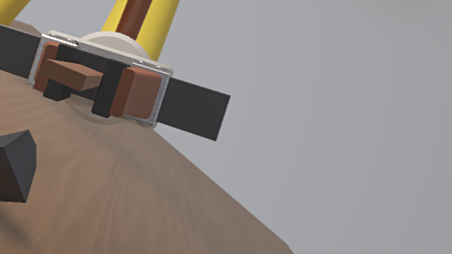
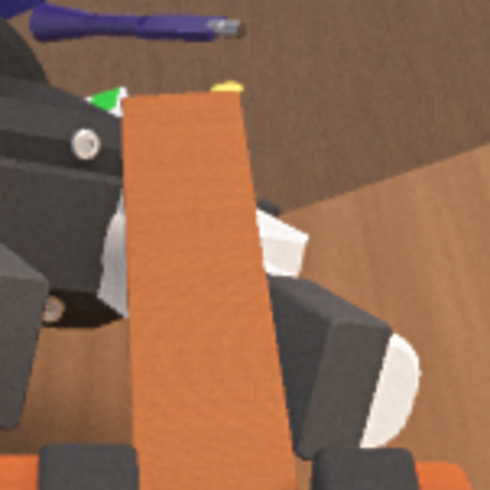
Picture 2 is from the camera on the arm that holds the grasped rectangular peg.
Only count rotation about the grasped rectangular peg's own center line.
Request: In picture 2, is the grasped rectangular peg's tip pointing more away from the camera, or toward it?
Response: Away

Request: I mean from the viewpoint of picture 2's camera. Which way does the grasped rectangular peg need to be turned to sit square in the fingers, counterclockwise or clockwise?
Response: Clockwise

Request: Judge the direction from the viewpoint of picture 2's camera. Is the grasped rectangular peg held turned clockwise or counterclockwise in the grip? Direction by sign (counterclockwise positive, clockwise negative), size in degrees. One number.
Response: +5

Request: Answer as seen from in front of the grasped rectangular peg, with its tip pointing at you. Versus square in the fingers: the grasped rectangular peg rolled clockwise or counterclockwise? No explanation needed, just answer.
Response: Clockwise
